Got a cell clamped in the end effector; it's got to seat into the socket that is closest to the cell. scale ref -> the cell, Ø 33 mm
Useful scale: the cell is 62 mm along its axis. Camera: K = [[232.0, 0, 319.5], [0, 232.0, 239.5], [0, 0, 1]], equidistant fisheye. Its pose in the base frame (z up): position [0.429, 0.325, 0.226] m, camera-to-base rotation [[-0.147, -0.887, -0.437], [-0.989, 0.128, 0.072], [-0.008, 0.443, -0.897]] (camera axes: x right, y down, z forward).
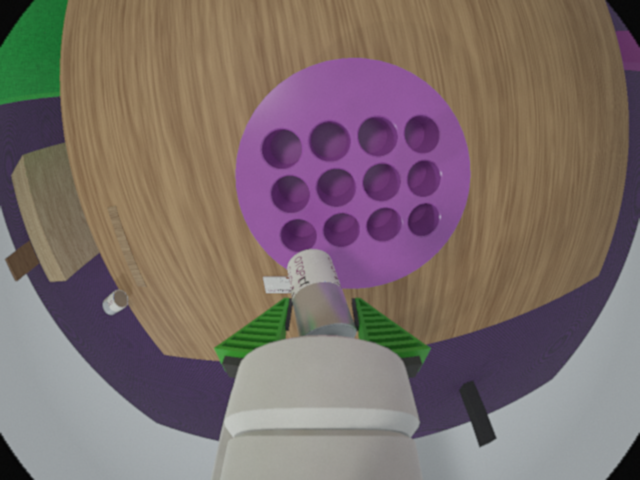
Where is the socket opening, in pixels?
(298, 236)

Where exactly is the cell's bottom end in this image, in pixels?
(309, 266)

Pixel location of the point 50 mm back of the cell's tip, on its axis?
(324, 323)

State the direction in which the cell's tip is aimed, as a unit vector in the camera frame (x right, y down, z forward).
[-0.20, -0.60, 0.77]

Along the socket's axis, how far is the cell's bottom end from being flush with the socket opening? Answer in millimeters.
46.4 mm

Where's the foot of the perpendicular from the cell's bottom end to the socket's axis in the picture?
(292, 264)

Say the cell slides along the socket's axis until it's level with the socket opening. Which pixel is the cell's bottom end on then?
(312, 238)

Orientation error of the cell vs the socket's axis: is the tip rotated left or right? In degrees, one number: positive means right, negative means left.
-14

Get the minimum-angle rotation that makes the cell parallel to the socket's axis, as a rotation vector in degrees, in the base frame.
[-10, 13, 0]

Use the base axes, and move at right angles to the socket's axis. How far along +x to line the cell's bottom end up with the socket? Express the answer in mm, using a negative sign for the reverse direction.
3.7

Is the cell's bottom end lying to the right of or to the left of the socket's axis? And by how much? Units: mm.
right, 12.6 mm

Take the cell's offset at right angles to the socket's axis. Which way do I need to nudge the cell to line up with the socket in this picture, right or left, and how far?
Left, 12.6 mm

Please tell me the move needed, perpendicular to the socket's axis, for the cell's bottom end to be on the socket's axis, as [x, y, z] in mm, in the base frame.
[3.7, 12.0, 0.0]

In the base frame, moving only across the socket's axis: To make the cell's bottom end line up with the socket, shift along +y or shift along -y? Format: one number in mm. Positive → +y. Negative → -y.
12.0

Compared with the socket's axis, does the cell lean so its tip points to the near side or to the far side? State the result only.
near side
